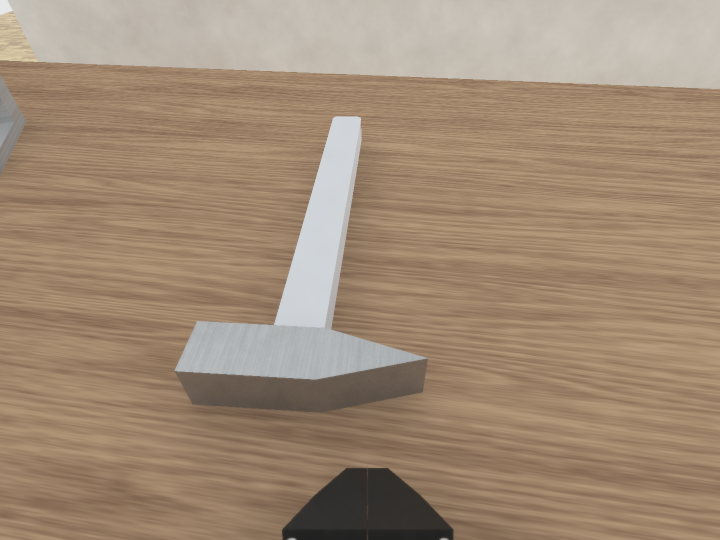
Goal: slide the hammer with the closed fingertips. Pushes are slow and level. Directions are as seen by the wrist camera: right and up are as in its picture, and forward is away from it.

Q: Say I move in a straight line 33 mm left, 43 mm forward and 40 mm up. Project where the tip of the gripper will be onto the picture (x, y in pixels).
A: (289, 341)

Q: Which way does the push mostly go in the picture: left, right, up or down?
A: up

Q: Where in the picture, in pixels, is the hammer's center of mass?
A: (293, 338)

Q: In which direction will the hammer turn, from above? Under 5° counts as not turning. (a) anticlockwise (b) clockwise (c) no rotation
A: c
